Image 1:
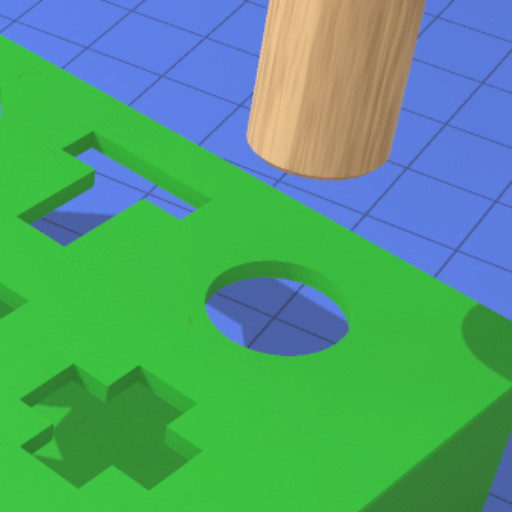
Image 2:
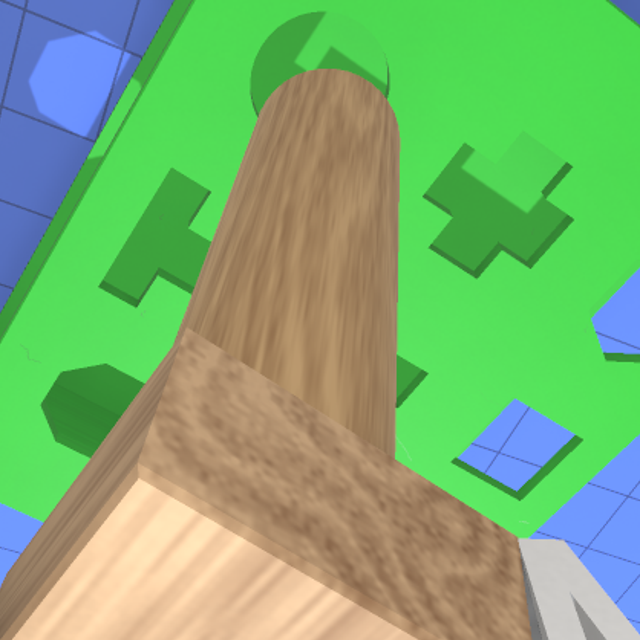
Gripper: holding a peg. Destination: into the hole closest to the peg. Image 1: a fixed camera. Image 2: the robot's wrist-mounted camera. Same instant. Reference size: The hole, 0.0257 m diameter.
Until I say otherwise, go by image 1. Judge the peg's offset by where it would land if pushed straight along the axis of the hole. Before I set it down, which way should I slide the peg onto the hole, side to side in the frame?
Left
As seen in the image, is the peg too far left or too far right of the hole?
Too far right
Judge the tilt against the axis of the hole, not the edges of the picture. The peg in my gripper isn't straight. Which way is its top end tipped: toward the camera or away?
Away from the camera.
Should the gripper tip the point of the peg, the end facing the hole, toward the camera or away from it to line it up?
Away from it
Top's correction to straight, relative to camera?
7° toward the camera.
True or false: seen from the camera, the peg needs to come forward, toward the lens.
True
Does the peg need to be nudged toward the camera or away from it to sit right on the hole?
Toward it
